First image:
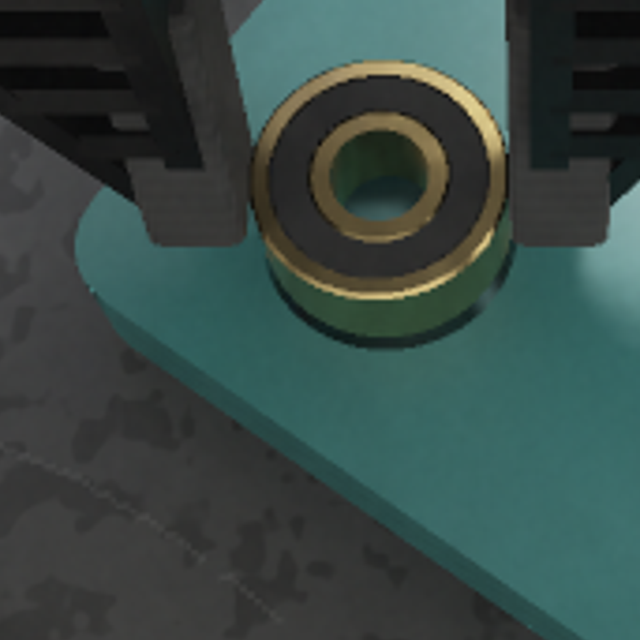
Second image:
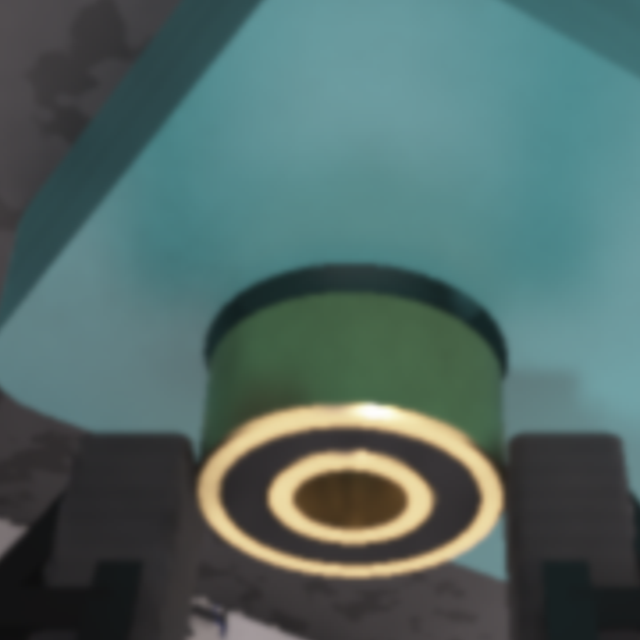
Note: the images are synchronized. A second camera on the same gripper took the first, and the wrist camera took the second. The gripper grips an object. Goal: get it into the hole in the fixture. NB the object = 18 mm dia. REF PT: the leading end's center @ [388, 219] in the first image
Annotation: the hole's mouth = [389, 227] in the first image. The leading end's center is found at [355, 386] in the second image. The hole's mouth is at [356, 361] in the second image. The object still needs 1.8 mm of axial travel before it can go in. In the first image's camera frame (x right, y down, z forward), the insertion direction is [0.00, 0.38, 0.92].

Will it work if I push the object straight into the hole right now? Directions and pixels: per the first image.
Yes. It's lined up and straight, so guide it straight in.
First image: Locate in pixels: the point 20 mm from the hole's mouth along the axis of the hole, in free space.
[366, 110]
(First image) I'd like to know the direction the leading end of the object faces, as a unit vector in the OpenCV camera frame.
[0.00, 0.38, 0.93]
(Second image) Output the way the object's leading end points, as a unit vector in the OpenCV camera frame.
[0.00, -0.75, 0.66]
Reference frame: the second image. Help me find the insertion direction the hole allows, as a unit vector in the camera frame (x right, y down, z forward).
[0.00, -0.75, 0.66]
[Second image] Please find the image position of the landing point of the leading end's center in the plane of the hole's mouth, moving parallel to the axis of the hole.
[356, 362]
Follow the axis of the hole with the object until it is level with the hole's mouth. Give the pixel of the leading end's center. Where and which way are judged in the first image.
[389, 228]
